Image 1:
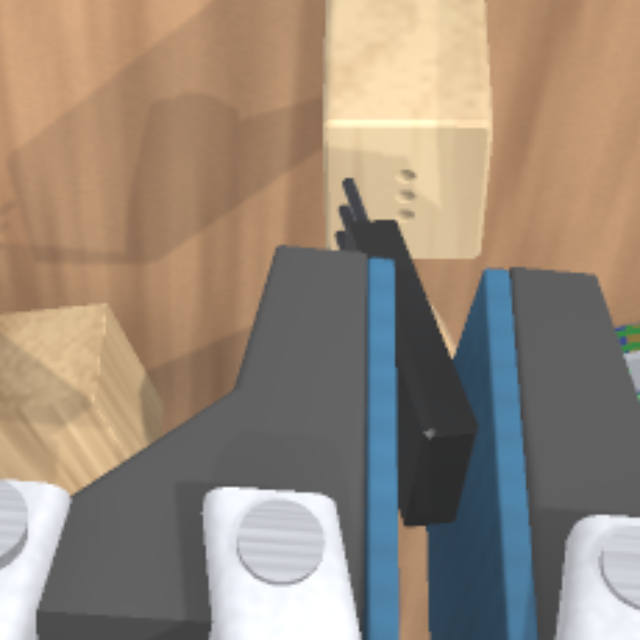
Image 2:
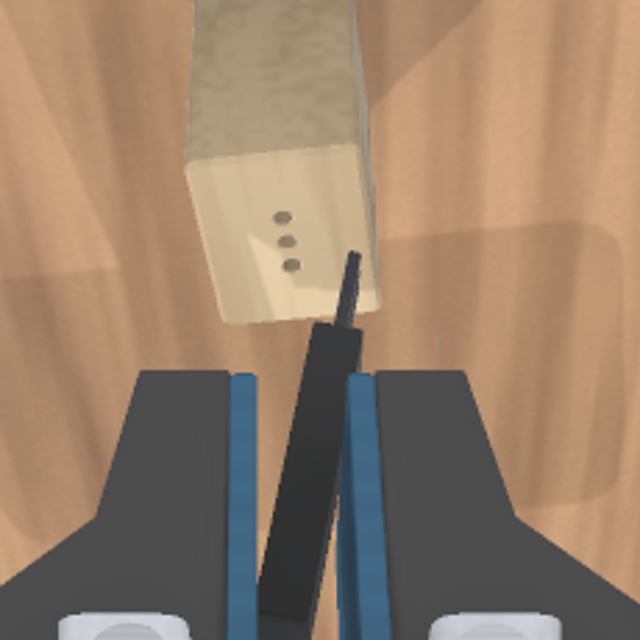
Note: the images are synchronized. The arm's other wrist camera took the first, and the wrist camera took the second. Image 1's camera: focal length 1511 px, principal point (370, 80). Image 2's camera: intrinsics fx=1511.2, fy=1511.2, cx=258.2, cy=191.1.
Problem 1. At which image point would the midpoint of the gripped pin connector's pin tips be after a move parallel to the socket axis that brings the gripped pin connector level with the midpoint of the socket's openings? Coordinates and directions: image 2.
(352, 249)
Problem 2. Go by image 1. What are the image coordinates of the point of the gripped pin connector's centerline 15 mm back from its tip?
(393, 345)
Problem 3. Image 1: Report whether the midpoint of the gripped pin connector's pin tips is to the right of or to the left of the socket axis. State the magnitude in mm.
5 mm left
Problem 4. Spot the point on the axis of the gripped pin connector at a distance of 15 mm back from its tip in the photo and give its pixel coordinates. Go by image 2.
(315, 461)
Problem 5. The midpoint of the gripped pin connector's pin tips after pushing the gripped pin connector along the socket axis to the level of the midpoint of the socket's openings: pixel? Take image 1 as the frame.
(344, 185)
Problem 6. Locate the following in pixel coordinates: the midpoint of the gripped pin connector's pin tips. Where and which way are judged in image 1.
(344, 209)
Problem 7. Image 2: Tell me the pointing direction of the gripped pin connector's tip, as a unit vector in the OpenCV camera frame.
[0.21, -0.84, 0.50]
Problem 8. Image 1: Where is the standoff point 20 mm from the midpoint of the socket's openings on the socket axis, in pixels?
(409, 428)
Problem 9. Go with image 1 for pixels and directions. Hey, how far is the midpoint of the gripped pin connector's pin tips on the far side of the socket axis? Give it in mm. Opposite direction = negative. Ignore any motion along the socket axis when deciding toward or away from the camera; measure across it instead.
-1
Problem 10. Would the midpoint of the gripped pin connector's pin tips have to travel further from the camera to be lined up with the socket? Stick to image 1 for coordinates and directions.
yes
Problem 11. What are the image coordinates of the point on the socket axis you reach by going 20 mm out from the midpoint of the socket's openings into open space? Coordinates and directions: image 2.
(290, 464)
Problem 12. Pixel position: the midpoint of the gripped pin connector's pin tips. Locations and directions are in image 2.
(353, 271)
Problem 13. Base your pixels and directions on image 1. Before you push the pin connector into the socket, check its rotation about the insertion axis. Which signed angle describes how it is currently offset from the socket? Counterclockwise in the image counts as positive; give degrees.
-8°
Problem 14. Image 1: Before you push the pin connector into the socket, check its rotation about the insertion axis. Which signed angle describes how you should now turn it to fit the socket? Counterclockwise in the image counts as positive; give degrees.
+8°
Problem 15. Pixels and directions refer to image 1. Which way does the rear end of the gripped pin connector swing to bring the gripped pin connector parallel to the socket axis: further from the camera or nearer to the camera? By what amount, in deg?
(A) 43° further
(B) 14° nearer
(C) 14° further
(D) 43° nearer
C
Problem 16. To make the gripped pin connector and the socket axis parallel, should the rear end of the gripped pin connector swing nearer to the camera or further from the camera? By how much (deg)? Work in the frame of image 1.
14° further
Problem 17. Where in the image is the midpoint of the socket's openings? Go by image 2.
(287, 243)
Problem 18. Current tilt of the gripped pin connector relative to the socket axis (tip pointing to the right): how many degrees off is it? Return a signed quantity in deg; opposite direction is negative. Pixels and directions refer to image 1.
-14
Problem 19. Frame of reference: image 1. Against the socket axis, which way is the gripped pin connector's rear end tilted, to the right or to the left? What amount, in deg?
14° right
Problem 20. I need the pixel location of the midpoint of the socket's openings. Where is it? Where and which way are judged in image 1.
(405, 196)
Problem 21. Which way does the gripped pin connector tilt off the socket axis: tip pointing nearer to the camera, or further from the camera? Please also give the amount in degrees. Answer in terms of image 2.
15° nearer
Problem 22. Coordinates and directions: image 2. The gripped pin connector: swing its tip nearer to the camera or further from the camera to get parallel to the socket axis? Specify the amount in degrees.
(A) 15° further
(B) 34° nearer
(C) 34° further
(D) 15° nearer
A
